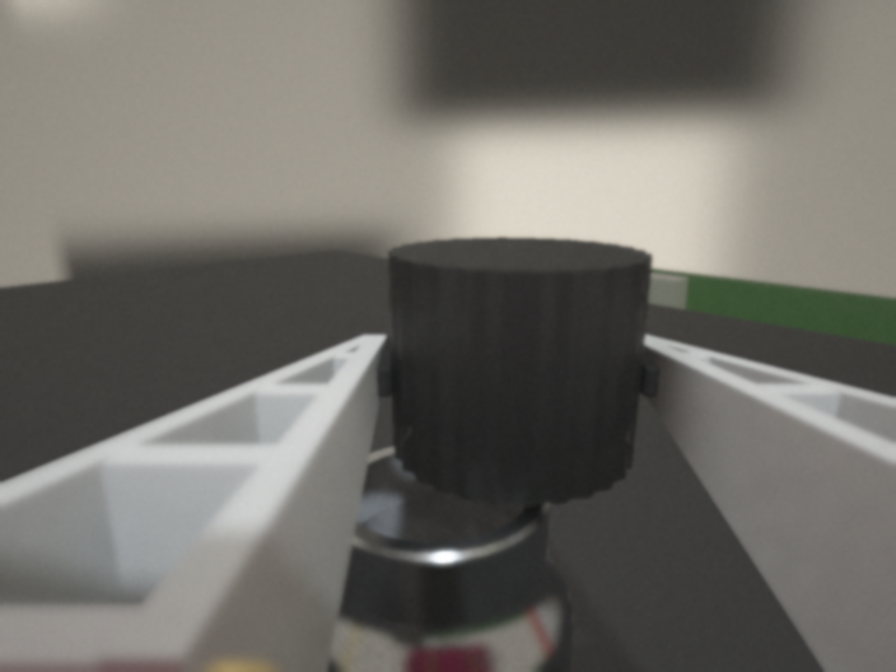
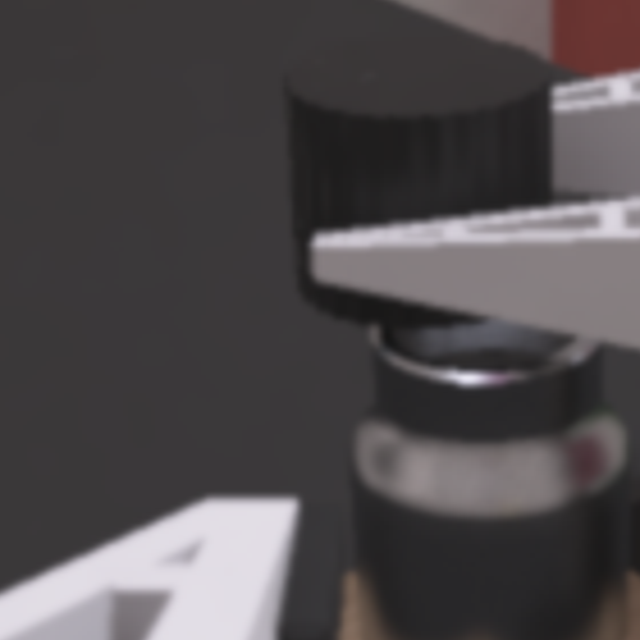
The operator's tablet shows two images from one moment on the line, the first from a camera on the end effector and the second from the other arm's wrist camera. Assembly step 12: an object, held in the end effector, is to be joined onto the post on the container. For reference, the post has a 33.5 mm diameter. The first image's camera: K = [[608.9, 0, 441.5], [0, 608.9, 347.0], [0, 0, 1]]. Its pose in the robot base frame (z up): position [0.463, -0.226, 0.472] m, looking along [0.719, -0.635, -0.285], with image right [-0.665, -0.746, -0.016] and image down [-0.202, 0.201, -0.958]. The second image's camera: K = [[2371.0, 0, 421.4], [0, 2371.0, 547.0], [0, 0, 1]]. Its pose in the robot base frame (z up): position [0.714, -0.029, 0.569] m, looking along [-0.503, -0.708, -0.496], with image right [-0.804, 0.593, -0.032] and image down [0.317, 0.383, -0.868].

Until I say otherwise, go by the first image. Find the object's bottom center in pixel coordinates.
[510, 444]

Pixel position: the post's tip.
[435, 487]

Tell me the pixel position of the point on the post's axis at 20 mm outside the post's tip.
[433, 360]

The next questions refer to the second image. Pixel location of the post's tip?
[487, 326]

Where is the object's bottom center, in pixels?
[425, 278]

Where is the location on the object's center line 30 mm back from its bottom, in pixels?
[418, 83]

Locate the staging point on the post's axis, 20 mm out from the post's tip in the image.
[484, 196]

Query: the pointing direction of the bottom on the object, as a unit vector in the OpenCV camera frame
[0.03, 0.88, 0.48]

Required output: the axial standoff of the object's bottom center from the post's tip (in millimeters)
2.2 mm

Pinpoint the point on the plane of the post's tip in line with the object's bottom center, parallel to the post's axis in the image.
[425, 292]

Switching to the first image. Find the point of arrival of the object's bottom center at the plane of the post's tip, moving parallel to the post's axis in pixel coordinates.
[510, 456]

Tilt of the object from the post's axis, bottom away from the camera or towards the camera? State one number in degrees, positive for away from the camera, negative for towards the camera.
0

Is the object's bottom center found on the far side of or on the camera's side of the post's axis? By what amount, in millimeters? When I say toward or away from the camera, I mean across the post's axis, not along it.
Far side, 10.6 mm

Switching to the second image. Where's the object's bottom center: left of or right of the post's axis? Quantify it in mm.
Left, 8.9 mm

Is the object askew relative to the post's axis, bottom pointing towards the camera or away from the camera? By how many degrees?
Towards, 1 deg
